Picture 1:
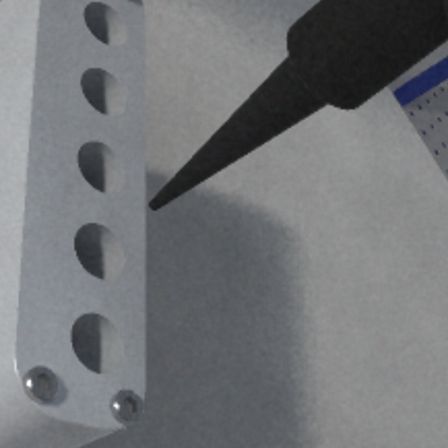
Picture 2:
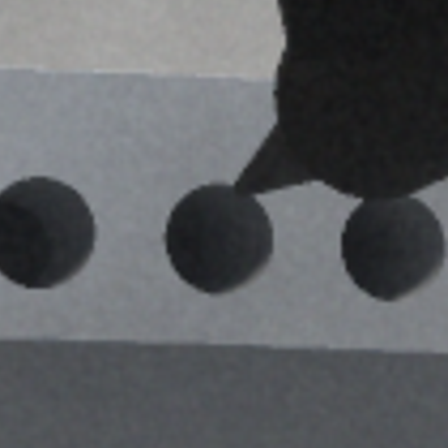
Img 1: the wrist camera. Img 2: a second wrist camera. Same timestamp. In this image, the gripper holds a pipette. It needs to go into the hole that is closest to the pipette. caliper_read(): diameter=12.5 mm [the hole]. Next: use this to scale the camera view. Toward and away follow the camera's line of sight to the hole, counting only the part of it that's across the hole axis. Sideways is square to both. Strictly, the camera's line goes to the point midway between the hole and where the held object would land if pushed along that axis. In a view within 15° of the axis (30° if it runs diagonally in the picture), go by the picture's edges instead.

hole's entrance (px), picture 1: (99, 251)
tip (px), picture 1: (153, 205)
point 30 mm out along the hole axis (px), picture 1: (195, 187)
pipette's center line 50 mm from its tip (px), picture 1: (335, 58)
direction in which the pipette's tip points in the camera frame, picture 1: [-0.53, 0.41, 0.74]
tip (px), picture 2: (244, 187)
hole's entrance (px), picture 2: (219, 239)
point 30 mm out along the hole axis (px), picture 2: (277, 226)
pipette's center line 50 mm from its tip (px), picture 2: (378, 95)
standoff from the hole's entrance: 23 mm
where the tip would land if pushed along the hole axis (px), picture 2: (202, 200)
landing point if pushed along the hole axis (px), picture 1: (82, 253)

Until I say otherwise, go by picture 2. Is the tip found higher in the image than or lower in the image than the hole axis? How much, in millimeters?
higher, 4 mm

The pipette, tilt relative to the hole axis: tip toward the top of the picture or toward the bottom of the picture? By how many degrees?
down, 4.6°
